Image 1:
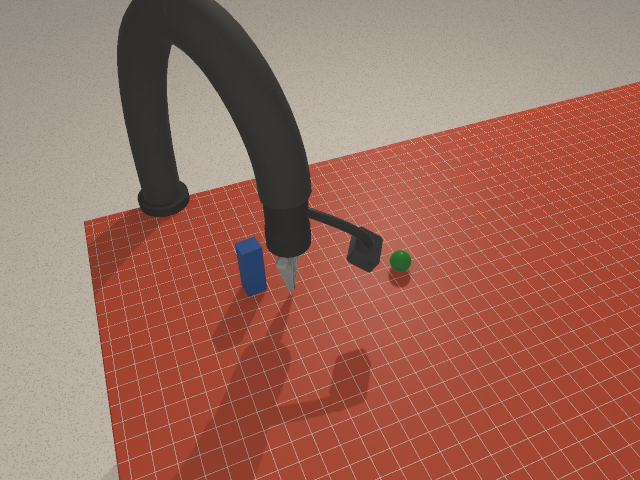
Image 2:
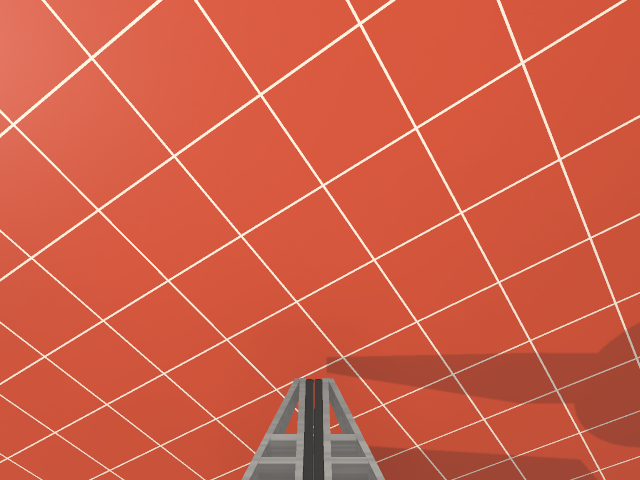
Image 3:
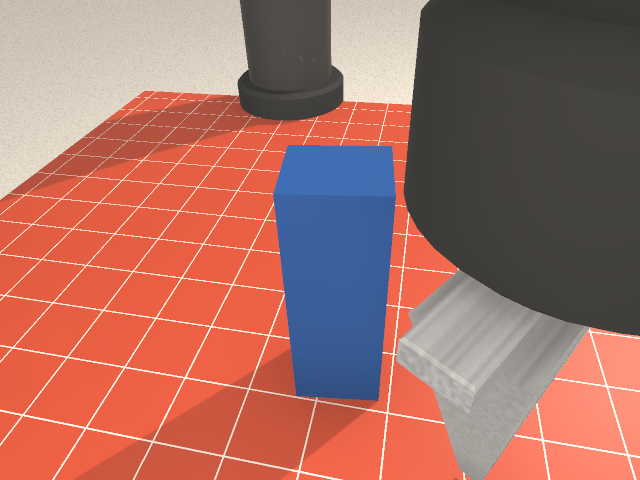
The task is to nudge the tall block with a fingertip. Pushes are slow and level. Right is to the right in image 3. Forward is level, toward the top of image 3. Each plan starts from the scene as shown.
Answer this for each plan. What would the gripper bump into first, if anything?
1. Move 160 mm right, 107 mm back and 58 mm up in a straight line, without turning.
Nothing
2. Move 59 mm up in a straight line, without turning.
Nothing
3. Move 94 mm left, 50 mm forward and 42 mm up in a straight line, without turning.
The tall block
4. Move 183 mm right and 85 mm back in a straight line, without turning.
The ball
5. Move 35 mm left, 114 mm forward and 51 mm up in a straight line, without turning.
The tall block
